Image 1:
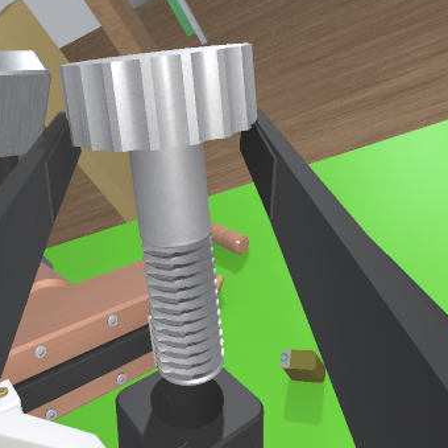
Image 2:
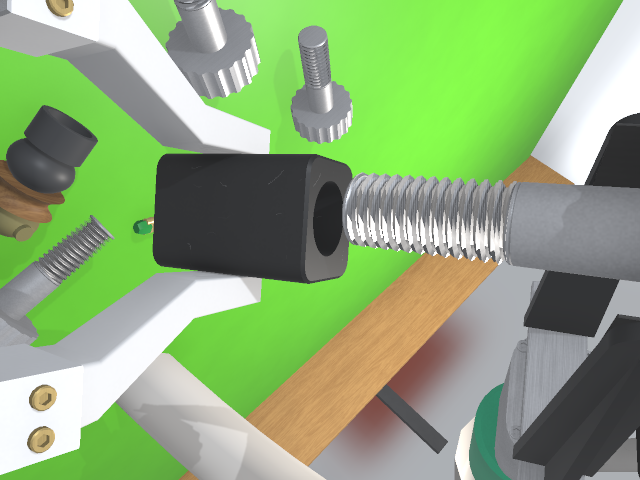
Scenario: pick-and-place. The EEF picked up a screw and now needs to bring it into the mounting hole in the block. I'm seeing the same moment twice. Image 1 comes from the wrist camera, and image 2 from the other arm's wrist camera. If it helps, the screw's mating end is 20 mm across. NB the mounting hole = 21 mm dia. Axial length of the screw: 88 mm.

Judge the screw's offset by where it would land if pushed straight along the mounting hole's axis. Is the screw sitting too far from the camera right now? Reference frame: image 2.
No
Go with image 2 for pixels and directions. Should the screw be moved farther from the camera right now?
Yes
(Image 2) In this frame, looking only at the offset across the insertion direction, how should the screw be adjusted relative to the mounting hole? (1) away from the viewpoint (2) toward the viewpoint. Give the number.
1
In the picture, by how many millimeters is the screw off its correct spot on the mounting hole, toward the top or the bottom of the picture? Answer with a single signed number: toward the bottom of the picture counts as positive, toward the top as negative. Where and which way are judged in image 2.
-3.0 mm
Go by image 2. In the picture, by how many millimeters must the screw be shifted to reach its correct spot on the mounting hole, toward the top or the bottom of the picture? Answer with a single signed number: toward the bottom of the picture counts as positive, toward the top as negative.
+3.0 mm
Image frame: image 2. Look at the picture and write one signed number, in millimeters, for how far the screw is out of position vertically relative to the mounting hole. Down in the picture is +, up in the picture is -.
-3.0 mm
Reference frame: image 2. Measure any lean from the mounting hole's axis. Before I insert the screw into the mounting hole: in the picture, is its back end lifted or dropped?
Dropped
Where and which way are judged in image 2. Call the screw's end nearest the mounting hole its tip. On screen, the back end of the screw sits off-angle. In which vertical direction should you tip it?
Up
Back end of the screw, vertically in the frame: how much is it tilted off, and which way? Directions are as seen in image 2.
2°, down
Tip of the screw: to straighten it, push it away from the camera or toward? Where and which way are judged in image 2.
Toward
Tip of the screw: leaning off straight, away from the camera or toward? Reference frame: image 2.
Away
